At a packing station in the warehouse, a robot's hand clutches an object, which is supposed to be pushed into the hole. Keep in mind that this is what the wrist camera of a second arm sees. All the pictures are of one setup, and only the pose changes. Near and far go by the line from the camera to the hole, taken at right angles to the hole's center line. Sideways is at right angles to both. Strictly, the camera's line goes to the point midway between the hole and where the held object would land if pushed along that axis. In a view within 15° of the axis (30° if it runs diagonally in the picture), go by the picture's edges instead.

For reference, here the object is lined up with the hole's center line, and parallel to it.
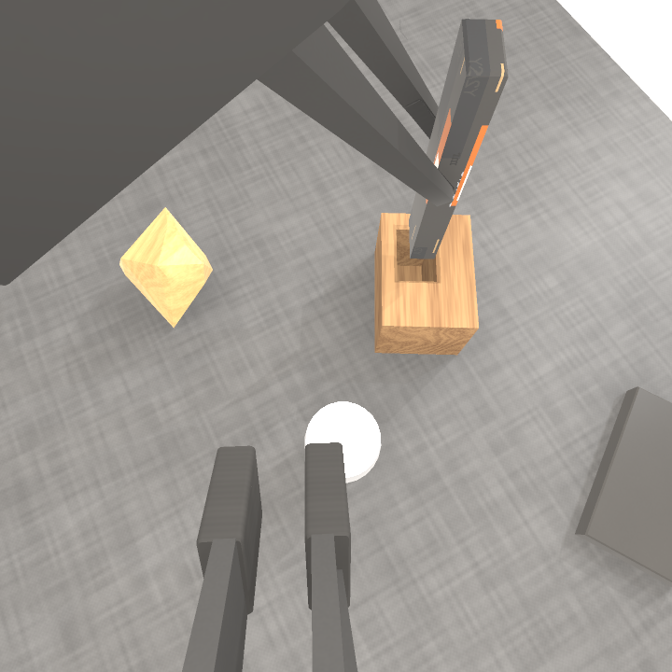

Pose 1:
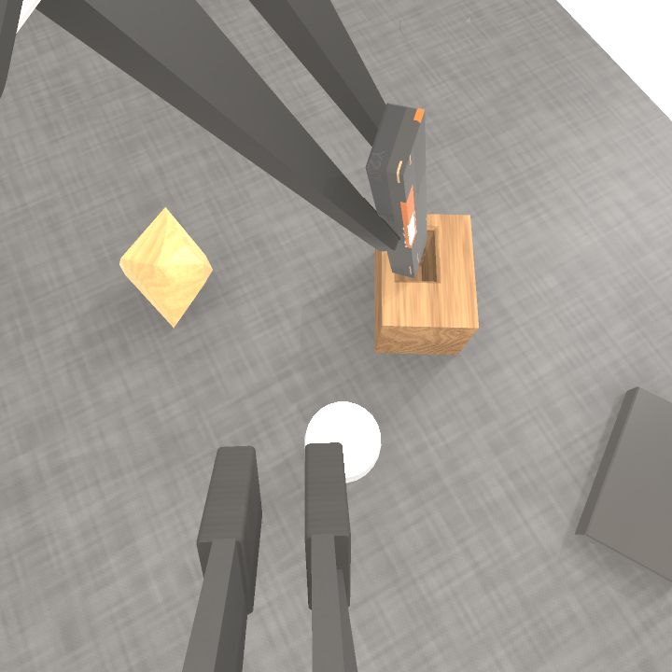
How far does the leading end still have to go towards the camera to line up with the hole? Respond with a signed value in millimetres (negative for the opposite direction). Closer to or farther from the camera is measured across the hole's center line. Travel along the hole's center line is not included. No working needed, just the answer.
-3.7
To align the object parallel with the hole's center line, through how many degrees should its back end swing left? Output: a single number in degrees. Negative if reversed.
-8
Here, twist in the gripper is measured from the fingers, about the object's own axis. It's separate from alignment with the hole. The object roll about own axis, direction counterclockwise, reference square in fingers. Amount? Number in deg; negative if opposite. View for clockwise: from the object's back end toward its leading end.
-1
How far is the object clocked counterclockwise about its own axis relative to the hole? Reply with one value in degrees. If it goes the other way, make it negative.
-18
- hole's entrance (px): [416, 253]

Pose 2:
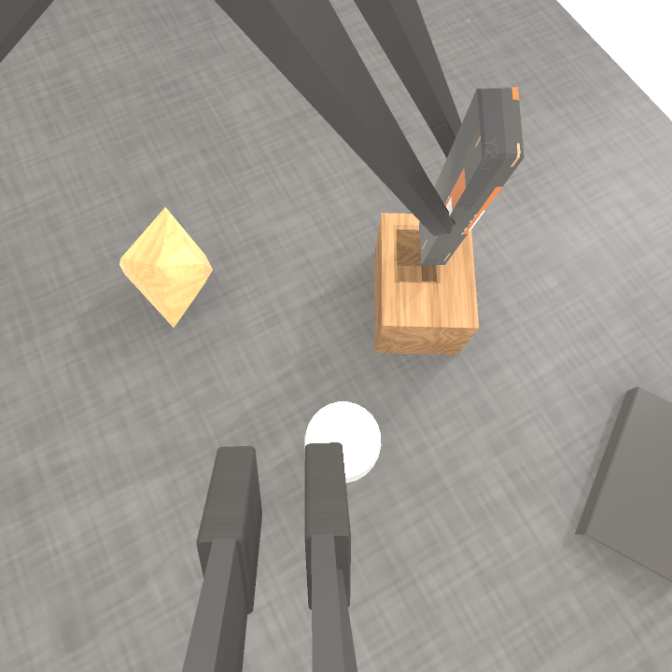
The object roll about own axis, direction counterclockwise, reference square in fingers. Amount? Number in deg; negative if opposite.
23
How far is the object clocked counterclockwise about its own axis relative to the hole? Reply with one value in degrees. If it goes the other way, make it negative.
3
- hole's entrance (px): [416, 253]

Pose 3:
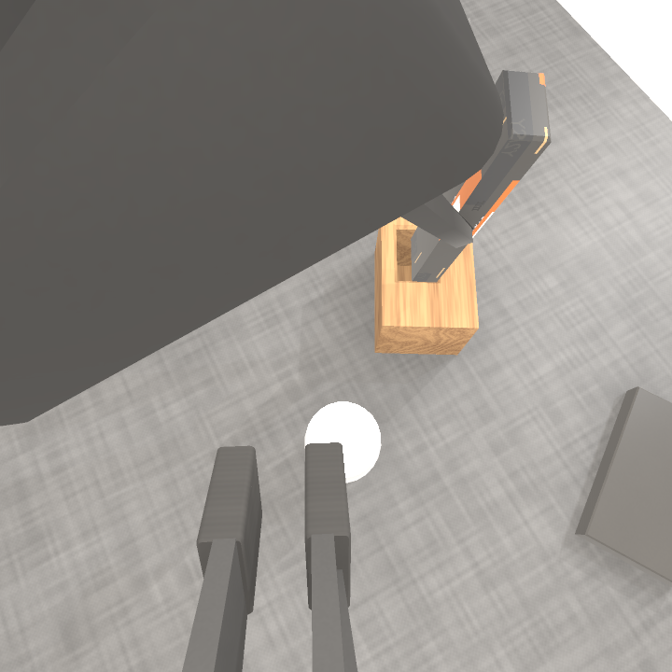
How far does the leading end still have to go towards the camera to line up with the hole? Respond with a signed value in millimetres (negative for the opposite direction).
-9.9
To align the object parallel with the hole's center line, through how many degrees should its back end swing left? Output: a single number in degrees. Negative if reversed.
6
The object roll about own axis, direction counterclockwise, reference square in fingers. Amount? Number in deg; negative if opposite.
-2
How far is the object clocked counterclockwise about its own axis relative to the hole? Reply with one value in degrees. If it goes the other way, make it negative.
1
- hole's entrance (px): [416, 253]

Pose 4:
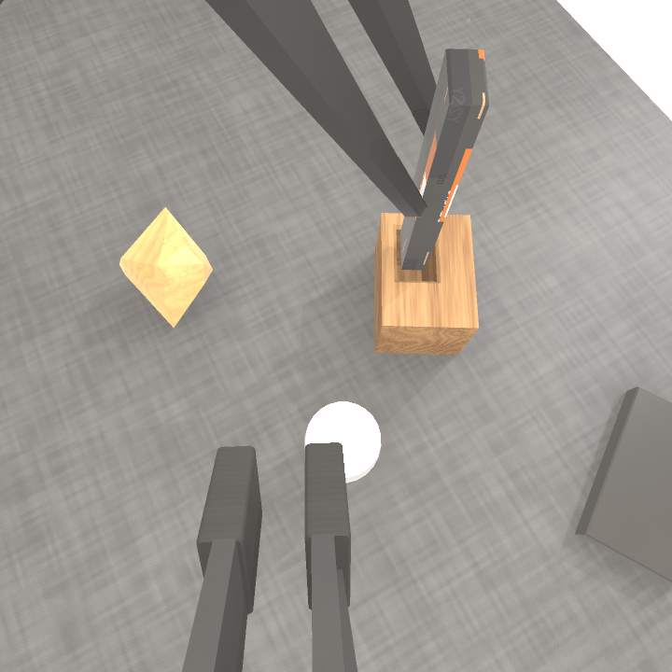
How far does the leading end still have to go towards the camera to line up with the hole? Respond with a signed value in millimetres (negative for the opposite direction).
-2.2
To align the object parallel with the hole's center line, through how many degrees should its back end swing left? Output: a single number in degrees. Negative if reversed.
0
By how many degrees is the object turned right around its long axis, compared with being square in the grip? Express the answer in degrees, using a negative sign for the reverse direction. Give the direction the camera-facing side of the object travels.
26
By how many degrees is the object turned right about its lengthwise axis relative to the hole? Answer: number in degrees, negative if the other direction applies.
0
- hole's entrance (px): [416, 253]

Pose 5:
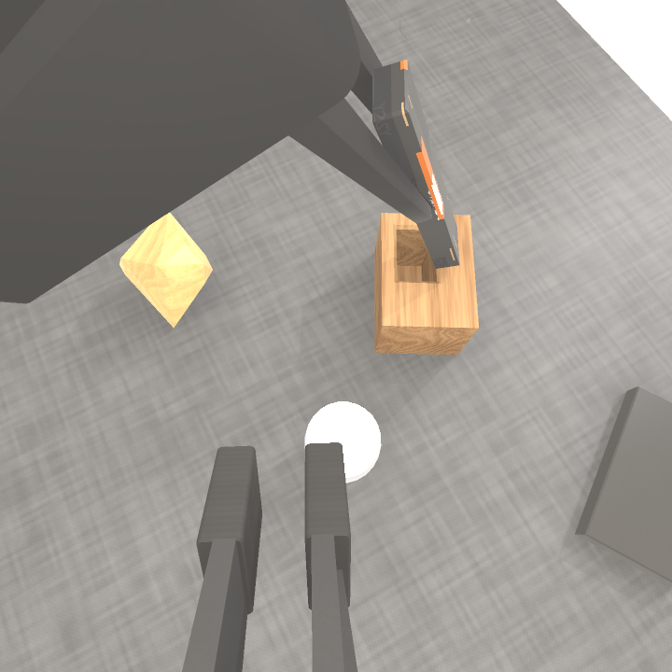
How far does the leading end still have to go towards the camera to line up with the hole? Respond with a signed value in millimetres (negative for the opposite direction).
4.7
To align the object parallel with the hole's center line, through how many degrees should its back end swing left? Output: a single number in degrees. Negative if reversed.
-20
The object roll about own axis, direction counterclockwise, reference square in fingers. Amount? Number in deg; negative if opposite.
0
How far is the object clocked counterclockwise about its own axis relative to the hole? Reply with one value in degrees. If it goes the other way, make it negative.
0
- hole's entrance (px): [416, 253]
